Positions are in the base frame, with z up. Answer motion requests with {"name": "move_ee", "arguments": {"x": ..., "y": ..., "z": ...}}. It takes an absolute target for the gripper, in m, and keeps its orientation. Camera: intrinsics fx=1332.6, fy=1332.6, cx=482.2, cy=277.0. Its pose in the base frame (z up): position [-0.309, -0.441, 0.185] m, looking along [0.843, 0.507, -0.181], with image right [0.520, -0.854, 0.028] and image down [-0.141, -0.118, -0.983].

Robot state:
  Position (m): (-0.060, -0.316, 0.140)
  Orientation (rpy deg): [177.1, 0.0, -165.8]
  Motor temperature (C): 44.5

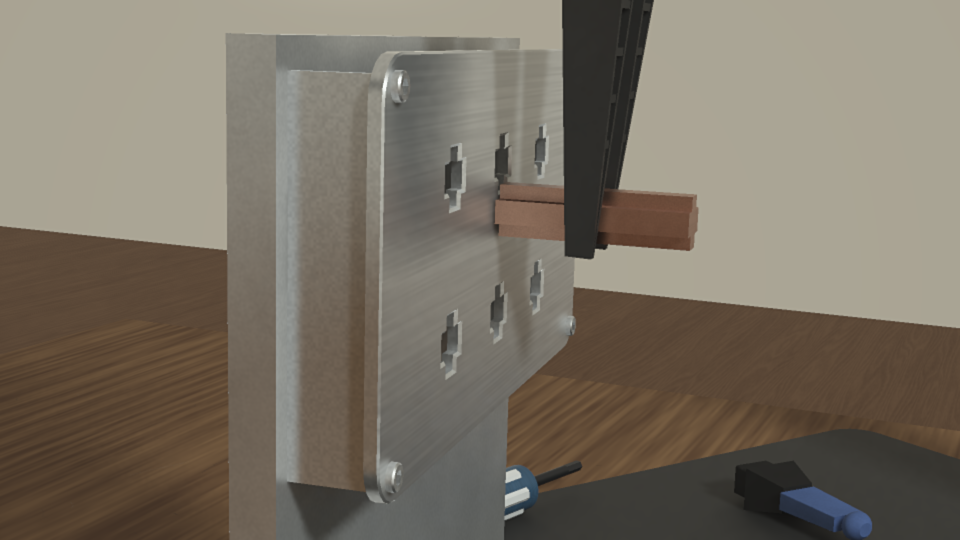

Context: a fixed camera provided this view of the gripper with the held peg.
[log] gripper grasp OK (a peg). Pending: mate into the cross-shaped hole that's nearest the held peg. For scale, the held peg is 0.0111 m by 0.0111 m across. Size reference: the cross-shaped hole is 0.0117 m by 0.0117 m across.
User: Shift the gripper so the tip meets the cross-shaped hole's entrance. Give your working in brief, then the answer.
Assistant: Now at (-0.060, -0.316, 0.140)
Move by (0.001, 0.001, 0.010)
x: -0.060 + 0.001 = -0.059
y: -0.316 + 0.001 = -0.315
z: 0.140 + 0.010 = 0.150
Final answer: {"name": "move_ee", "arguments": {"x": -0.059, "y": -0.315, "z": 0.150}}
